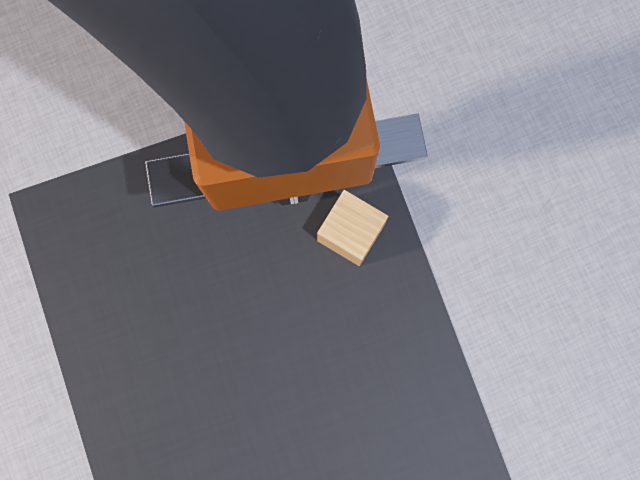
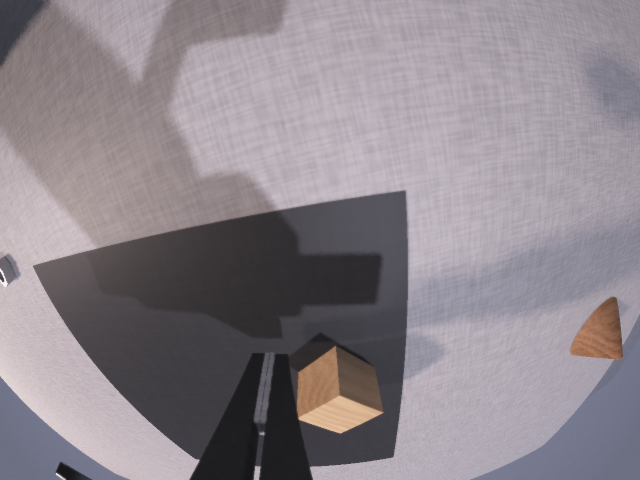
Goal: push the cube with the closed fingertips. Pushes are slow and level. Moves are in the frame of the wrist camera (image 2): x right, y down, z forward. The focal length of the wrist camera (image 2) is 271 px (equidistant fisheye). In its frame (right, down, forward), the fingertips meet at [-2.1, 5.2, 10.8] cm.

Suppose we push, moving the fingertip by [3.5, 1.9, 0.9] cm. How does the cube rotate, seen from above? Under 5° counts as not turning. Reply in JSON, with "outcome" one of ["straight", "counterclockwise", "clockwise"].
{"outcome": "clockwise"}

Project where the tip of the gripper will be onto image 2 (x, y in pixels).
[349, 386]
